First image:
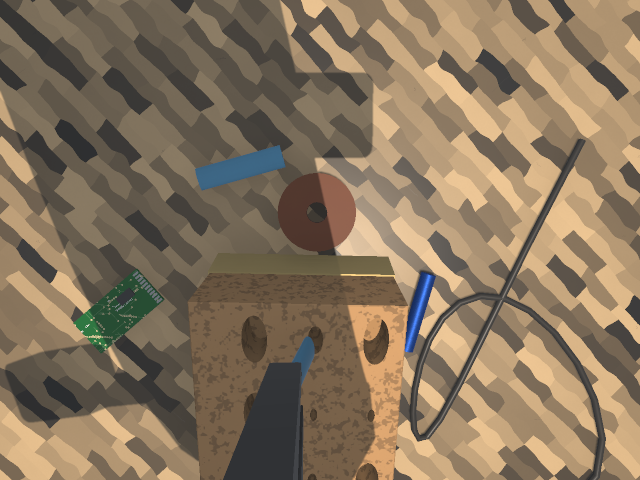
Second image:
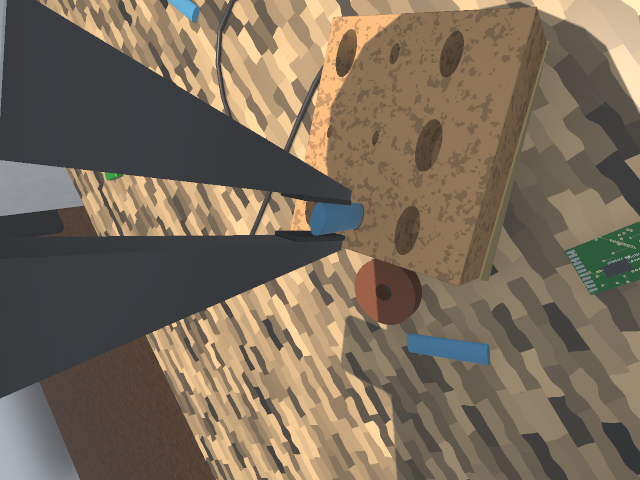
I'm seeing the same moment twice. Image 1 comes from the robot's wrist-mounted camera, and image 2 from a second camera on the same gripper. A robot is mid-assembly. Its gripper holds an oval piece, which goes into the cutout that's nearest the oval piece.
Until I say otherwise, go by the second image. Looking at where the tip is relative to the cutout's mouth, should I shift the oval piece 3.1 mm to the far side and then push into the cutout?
Not yet. Tilt the oval piece's back end 2 degrees toward the top of the picture and 13 degrees to the far side, pivoting on its tip. Turn it 2 degrees clockwise, as seen from its back end. Then make that move, and guide it straight in.

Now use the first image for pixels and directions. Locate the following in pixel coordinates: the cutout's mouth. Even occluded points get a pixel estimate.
[315, 340]

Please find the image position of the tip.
[308, 349]

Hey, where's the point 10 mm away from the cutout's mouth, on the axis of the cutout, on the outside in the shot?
[315, 352]

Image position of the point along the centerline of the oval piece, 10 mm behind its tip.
[302, 362]

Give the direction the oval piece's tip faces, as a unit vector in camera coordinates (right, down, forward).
[0.22, -0.25, 0.94]

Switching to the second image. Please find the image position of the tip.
[356, 215]

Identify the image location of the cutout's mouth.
[357, 216]

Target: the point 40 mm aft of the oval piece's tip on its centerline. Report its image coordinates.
[325, 218]

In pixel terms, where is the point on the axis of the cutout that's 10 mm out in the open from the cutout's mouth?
[346, 216]

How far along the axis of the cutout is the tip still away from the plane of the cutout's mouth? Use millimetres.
5.9 mm

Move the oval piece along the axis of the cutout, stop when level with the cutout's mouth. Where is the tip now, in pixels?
[362, 216]

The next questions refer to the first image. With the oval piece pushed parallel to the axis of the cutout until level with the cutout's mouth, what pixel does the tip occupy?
[308, 342]
